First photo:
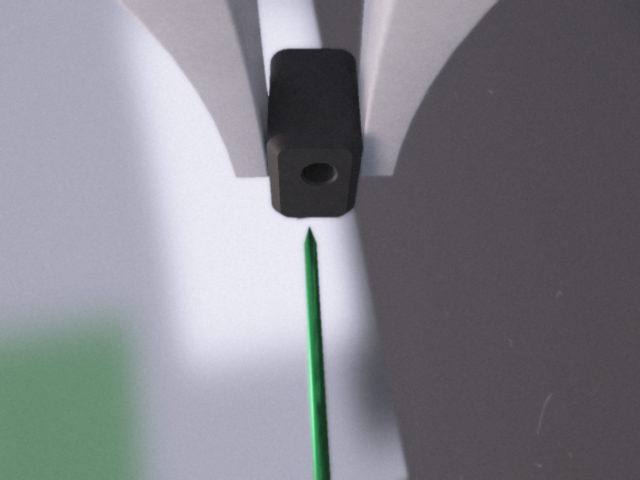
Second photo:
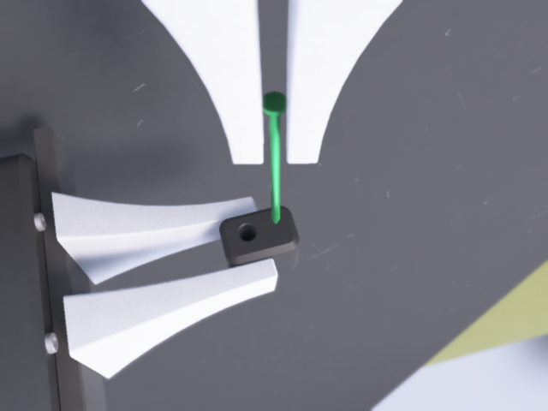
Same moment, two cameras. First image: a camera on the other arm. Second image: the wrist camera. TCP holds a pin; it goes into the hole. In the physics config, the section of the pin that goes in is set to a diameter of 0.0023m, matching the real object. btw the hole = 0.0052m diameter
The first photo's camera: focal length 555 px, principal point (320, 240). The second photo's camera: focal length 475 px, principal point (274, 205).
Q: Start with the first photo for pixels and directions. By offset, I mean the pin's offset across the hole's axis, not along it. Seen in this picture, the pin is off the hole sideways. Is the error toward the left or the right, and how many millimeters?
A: Toward the left, 1.8 mm

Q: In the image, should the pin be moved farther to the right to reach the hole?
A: Yes

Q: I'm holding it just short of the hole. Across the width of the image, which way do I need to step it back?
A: To the right.

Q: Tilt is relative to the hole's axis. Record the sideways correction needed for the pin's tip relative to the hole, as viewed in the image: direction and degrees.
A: Right, 2°

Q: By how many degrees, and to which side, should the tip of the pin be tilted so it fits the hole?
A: 2° to the right

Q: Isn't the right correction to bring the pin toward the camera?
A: Yes

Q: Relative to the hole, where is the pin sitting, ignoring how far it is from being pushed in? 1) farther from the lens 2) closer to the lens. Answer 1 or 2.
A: 1

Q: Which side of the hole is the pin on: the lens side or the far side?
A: the far side
